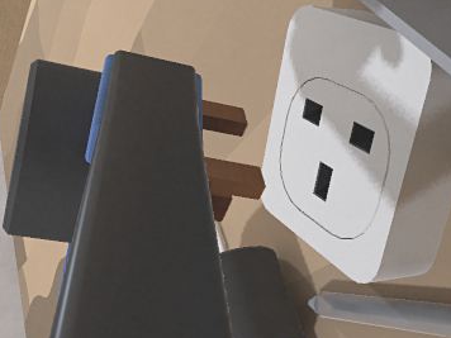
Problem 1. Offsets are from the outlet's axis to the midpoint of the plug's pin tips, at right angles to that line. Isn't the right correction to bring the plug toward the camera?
No
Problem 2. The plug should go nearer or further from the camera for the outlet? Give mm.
Further, 12.3 mm.
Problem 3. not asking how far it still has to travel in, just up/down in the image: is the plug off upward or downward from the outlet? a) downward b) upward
a
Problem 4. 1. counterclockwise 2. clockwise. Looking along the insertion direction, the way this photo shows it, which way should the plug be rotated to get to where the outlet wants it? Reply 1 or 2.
1
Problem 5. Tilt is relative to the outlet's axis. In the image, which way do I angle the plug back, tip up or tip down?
Tip up
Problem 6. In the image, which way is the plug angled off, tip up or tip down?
Tip down
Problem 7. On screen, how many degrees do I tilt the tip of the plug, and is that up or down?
12°, up
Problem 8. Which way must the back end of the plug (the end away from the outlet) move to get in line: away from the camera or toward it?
Toward it
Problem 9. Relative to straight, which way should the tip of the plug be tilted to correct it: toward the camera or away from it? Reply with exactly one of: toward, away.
away
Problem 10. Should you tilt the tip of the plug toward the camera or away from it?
away
